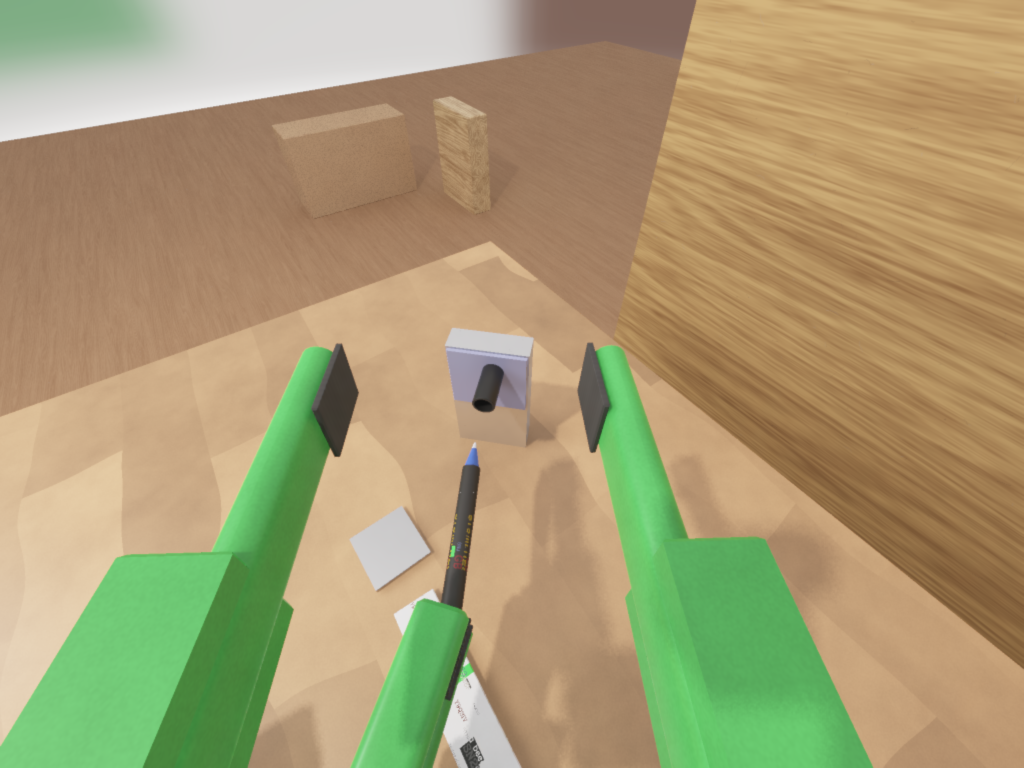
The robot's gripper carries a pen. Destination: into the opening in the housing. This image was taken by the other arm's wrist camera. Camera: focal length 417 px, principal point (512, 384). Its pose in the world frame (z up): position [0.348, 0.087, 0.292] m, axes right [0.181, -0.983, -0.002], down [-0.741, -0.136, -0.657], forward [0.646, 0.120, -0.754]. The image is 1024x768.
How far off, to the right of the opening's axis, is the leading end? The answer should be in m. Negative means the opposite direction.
0.0015
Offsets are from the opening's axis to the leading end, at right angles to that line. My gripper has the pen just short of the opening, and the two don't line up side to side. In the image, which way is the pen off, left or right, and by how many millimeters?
Right, 1.5 mm
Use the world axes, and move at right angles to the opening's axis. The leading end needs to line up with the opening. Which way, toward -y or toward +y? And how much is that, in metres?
+y, 0.0014 m
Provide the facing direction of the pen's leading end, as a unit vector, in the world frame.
[0.99, 0.11, 0.03]
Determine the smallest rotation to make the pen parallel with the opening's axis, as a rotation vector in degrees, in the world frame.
[0, 2, -6]
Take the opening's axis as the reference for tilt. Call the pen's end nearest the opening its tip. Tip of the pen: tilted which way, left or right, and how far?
7° to the left
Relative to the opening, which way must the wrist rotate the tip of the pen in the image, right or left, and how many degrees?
Right, 7 degrees
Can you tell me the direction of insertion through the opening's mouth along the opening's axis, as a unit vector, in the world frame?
[1.00, 0.00, 0.00]
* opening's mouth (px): (483, 405)
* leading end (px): (475, 442)
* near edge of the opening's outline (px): (484, 400)
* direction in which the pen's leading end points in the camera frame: [0.07, -0.77, 0.63]
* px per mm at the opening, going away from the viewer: 1.0
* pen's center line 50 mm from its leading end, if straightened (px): (451, 526)
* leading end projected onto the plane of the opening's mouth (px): (485, 406)
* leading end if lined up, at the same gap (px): (472, 441)
